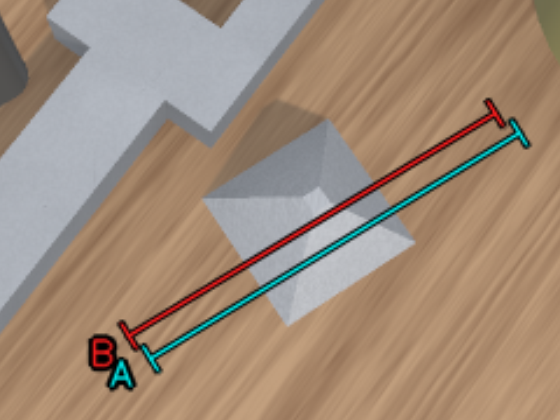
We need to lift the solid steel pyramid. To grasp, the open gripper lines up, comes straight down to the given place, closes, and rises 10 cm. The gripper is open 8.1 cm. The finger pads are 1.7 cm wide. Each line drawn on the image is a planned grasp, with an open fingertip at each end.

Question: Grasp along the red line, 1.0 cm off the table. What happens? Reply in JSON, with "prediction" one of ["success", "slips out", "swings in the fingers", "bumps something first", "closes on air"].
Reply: {"prediction": "slips out"}
